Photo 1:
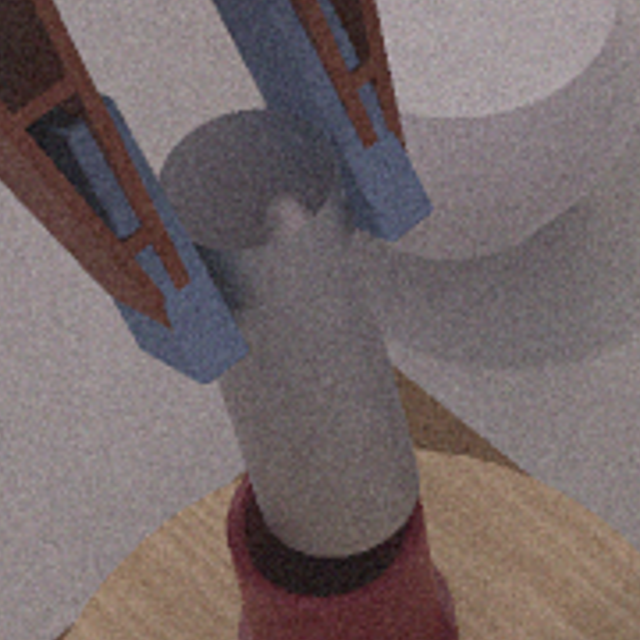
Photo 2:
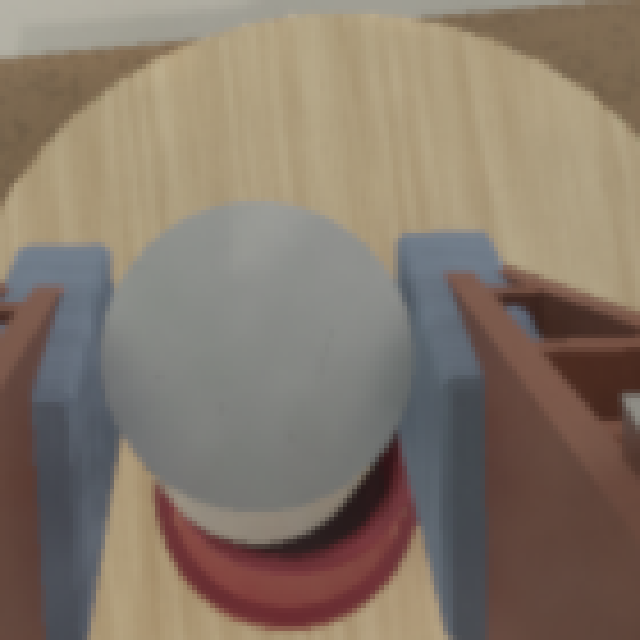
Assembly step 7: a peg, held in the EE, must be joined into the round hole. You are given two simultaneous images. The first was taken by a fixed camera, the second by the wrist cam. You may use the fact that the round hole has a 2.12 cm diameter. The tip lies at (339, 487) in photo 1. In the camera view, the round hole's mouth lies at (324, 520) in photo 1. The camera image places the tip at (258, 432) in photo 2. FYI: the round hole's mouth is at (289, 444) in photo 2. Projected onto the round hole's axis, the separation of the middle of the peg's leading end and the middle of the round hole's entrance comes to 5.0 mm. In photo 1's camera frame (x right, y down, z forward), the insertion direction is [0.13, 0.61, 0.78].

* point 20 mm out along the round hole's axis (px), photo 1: (306, 439)
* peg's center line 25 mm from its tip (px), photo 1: (304, 370)
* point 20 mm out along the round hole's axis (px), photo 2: (291, 403)
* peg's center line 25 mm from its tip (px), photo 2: (257, 407)
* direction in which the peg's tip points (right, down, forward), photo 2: [0.01, 0.20, 0.98]
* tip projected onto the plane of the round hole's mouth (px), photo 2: (258, 442)
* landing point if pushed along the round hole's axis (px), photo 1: (343, 507)
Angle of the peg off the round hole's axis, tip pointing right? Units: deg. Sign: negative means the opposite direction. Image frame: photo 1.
3
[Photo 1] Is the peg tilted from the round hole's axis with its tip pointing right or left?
right
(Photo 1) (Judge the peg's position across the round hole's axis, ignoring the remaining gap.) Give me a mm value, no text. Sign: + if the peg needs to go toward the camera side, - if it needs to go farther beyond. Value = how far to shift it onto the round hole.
1
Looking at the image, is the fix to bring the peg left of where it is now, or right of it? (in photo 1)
The fix is to bring it left.
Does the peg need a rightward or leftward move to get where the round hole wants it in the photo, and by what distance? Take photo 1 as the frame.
Leftward, 3 mm
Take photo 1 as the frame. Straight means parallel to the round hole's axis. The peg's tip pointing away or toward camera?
toward
